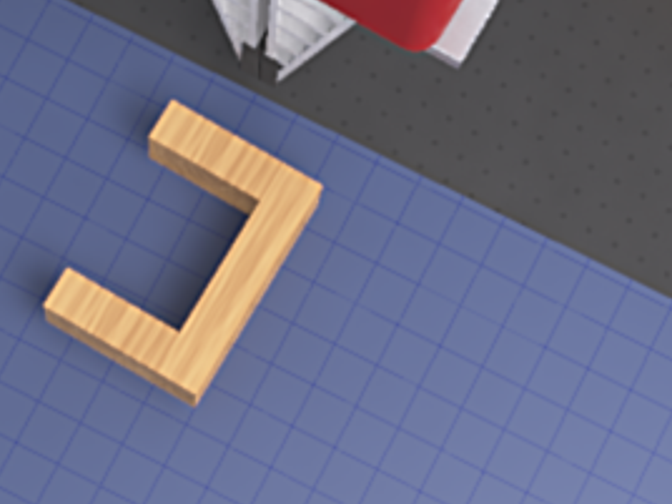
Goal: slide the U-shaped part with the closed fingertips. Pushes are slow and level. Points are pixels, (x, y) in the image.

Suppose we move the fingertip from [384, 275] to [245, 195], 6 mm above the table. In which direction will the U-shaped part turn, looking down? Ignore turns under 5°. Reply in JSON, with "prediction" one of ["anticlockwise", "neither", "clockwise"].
{"prediction": "anticlockwise"}

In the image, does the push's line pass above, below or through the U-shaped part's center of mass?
Above it

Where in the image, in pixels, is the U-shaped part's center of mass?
[200, 264]

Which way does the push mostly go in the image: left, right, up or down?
left
